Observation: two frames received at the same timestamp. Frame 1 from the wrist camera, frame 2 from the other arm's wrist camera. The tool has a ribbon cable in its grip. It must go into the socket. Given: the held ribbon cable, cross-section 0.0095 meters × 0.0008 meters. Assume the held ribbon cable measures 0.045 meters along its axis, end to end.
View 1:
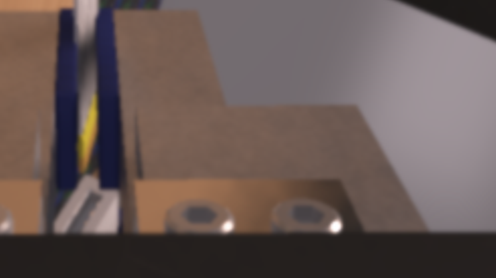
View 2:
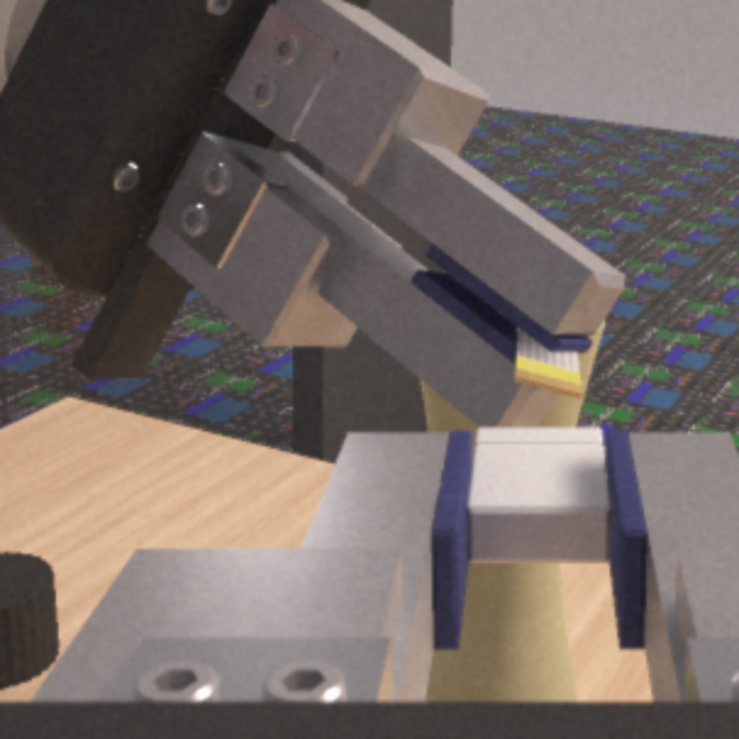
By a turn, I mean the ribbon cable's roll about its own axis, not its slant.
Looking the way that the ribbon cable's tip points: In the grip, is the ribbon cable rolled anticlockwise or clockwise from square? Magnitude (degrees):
15.0° clockwise

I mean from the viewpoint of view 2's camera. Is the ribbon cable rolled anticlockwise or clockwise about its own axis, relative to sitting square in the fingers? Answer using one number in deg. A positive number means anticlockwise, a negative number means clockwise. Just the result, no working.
15.0

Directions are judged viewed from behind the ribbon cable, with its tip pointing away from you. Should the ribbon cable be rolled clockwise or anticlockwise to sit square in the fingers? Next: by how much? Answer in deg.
15.0° anticlockwise

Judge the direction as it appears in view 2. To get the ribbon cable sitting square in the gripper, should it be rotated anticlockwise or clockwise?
Clockwise
